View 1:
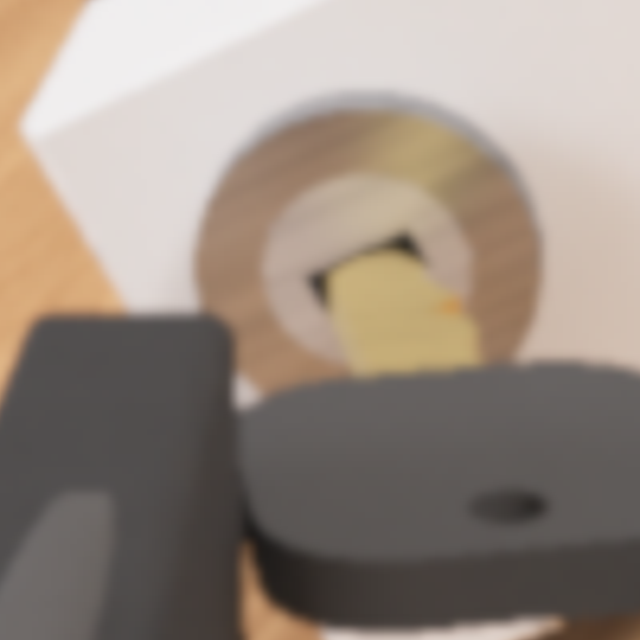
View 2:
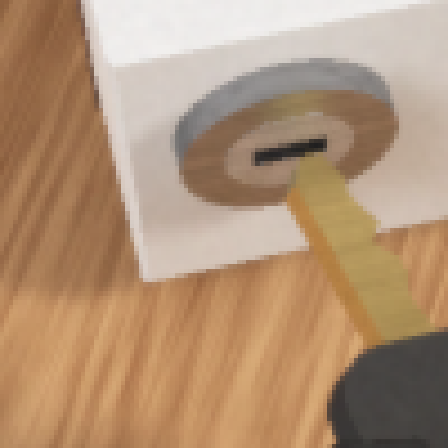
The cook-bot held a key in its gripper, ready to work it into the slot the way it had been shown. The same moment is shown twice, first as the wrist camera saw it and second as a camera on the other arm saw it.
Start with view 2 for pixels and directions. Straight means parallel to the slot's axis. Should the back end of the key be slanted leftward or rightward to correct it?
It should be slanted leftward.

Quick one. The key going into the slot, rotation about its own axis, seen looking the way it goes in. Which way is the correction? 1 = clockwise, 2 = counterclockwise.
2

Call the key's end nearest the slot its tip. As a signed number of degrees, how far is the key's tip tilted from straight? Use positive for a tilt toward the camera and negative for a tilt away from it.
+2°

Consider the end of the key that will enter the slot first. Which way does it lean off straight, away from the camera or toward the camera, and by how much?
Toward the camera, 2°

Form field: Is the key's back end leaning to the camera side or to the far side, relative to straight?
The back end leans 2° to the far side.

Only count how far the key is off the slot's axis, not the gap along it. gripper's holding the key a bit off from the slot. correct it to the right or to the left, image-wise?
to the left

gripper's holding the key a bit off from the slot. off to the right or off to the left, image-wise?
to the right

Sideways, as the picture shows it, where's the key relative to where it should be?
Too far right
